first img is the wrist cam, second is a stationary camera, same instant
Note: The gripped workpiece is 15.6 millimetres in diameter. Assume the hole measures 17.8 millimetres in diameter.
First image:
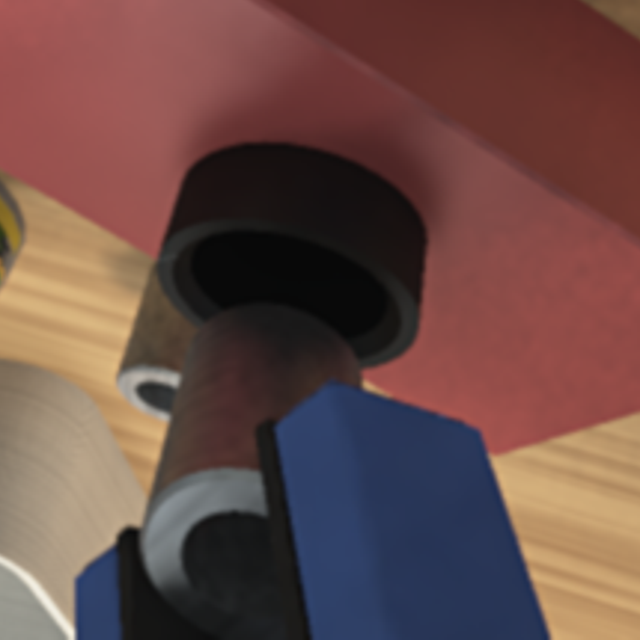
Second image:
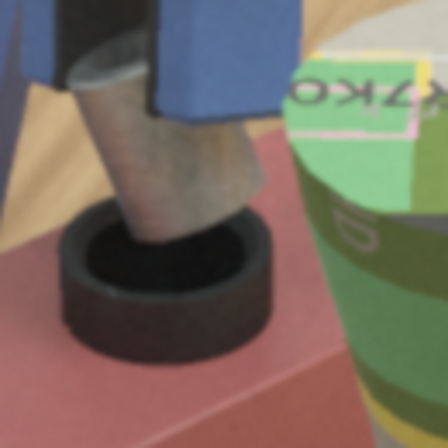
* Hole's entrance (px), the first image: (283, 300)
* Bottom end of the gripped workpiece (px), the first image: (272, 380)
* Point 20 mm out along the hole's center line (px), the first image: (233, 542)
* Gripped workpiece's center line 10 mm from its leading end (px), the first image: (260, 471)
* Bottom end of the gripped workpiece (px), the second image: (198, 203)
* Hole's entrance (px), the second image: (165, 243)
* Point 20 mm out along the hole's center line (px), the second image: (160, 80)
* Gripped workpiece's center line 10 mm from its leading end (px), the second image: (163, 120)
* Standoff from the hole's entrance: 5.5 mm
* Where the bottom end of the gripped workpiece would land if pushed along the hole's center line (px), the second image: (199, 247)
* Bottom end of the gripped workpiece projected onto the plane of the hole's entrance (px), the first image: (284, 323)

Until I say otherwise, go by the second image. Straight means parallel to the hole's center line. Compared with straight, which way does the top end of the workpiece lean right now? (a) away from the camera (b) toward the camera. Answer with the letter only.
a

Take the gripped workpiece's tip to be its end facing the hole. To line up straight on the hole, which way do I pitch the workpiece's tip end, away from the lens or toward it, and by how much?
Away from the lens, 12°

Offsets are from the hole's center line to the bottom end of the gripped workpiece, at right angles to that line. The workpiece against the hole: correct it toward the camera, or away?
away

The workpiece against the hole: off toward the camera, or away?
toward the camera

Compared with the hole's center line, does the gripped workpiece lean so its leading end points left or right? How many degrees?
21° right

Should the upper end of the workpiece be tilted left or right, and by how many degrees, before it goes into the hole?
Right, 21 degrees
